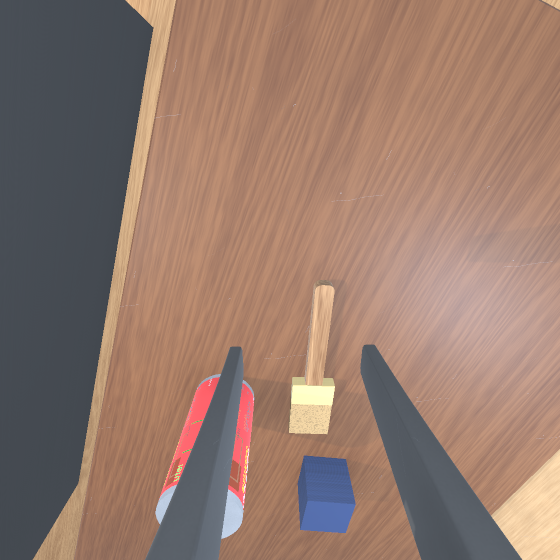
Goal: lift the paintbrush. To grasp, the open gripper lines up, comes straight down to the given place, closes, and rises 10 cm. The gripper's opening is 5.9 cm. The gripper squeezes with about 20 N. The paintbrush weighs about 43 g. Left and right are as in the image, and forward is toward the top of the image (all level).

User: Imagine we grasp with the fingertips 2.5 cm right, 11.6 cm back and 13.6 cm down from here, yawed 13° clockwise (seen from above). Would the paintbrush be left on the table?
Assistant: No
